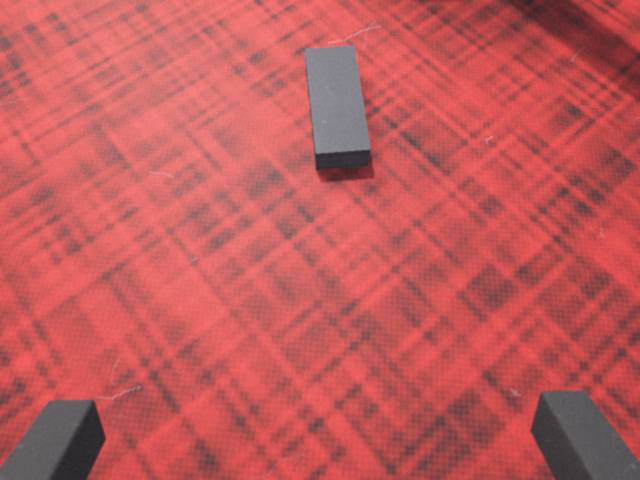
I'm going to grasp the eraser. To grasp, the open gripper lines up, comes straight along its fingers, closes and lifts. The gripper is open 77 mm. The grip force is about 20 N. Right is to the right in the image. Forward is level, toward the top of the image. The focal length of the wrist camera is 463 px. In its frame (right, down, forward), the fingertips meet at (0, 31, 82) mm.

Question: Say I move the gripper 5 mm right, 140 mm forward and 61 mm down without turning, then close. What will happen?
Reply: It's held firmly, and lifts cleanly.
